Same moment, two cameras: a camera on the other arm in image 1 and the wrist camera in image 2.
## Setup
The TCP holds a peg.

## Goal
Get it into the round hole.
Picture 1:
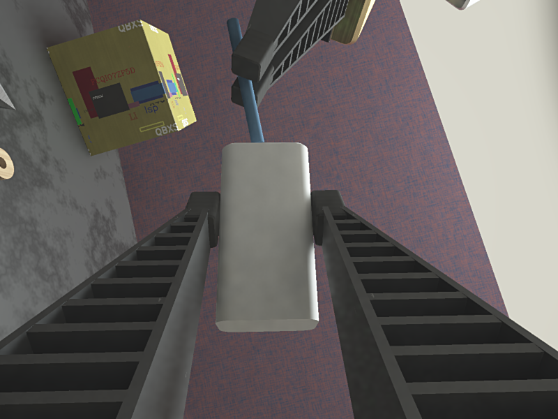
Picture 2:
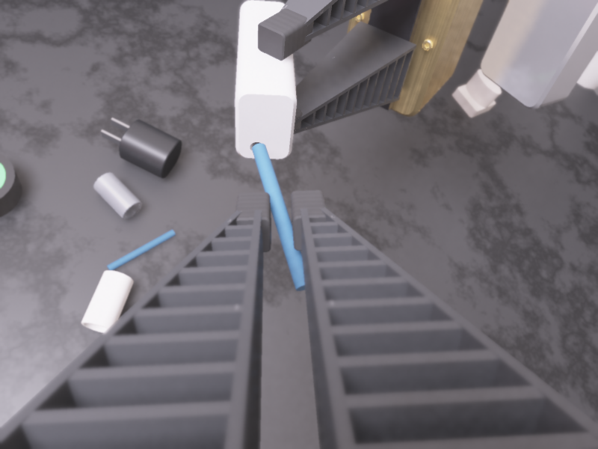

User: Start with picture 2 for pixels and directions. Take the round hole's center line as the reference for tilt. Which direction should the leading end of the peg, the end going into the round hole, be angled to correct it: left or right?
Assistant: right
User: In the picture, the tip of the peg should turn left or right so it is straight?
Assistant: right
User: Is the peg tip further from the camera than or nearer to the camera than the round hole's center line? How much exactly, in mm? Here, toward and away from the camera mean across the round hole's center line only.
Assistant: 5.7 mm nearer
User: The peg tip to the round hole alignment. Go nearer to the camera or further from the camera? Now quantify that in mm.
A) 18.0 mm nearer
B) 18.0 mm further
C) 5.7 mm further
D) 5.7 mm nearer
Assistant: C
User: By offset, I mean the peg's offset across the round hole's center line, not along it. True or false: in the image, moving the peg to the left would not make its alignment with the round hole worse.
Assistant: True
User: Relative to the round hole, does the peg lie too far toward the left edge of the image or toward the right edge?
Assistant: It lies too far toward the right edge.
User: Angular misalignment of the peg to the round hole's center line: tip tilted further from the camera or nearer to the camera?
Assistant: nearer
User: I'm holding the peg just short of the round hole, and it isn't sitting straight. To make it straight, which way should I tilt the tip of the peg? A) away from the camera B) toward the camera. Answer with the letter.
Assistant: A
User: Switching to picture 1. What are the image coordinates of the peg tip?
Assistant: (258, 143)
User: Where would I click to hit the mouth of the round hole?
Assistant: (241, 160)
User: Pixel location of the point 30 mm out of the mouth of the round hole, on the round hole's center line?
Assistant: (242, 92)
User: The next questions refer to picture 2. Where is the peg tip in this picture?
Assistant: (258, 147)
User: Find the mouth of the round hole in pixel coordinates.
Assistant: (257, 147)
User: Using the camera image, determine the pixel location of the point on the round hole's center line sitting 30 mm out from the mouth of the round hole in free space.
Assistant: (256, 216)
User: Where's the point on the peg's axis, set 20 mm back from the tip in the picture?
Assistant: (276, 201)
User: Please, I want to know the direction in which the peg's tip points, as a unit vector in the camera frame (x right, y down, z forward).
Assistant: [-0.29, -0.86, 0.42]
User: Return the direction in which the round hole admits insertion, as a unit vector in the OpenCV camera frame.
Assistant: [-0.05, -0.78, 0.62]
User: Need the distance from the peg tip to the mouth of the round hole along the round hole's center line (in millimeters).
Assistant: 6.5
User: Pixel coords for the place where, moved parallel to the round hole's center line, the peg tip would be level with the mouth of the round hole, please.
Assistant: (258, 134)
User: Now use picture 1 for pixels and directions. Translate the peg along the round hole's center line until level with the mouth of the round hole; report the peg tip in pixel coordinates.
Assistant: (258, 159)
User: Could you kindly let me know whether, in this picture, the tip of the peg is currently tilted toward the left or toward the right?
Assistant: The tip is tilted toward the right.
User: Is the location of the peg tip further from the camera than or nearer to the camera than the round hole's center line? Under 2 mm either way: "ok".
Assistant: ok
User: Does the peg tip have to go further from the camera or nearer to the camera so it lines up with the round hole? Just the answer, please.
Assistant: further
